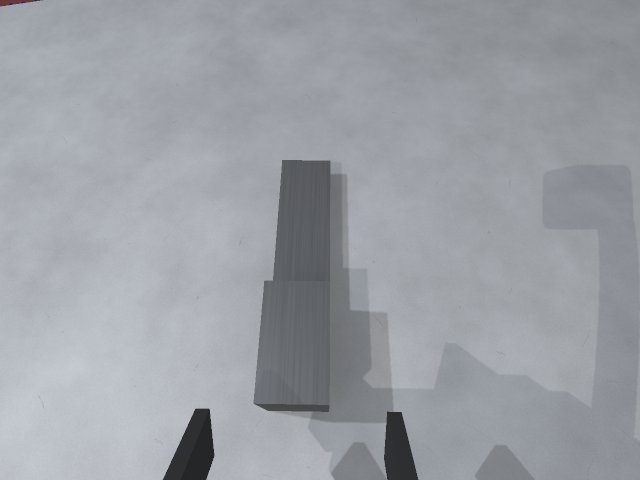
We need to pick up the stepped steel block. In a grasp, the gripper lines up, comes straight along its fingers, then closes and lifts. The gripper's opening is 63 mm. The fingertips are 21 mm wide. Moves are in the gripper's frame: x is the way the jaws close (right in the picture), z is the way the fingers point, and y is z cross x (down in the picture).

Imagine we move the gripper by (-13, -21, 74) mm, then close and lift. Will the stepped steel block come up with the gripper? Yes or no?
Yes

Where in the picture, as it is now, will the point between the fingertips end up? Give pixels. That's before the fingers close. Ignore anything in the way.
(283, 291)

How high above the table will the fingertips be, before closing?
38 mm

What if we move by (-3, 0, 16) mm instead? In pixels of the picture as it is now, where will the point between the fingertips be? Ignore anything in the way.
(293, 401)

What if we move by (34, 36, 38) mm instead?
(375, 433)

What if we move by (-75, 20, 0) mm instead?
(103, 472)

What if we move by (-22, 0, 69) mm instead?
(266, 332)

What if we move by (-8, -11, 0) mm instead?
(275, 409)

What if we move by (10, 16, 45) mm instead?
(325, 386)
